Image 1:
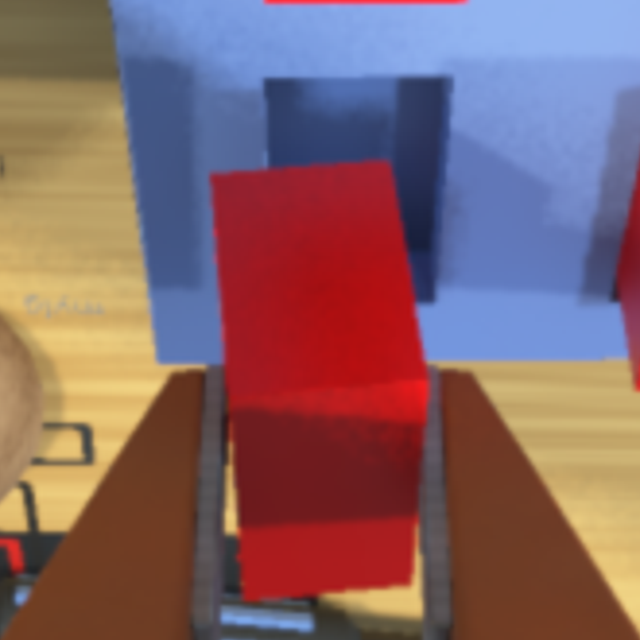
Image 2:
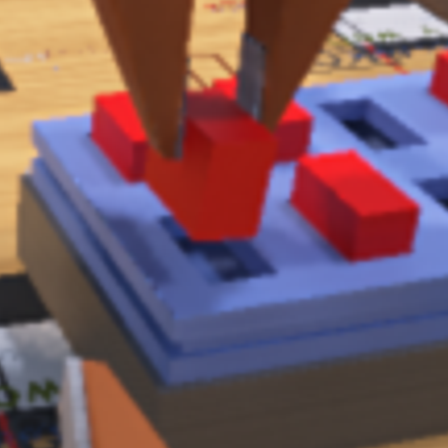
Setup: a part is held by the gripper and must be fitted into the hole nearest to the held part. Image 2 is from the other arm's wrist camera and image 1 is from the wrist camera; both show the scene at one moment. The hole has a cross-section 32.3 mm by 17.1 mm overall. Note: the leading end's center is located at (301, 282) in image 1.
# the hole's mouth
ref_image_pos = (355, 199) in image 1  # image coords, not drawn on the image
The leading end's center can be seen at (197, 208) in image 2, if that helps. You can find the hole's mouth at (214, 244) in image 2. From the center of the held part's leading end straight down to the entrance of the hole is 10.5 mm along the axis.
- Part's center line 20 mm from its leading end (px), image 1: (323, 461)
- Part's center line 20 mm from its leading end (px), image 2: (213, 129)
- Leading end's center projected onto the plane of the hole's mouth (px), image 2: (193, 247)

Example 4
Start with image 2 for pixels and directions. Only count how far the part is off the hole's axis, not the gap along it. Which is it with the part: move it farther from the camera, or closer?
Move it farther from the camera, 2.1 mm.

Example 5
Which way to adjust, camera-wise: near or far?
Far.

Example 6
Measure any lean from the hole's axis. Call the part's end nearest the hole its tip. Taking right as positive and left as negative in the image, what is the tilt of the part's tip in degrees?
-4.1°

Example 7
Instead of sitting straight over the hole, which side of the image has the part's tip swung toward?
Left
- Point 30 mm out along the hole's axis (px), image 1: (364, 461)
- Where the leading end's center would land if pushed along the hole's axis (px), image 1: (301, 197)
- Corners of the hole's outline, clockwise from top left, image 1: (261, 77), (454, 75), (435, 304), (269, 305)
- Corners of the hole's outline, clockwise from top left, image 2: (154, 217), (218, 208), (278, 274), (208, 284)
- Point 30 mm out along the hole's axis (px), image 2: (228, 131)

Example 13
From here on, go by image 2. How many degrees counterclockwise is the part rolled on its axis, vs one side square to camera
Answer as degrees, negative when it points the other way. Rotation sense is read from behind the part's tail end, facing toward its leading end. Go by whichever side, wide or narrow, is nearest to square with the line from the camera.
28.9

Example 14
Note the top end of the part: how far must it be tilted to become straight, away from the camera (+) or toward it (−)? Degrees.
-3.2°

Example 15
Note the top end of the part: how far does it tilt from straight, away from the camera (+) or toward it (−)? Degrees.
3.2°
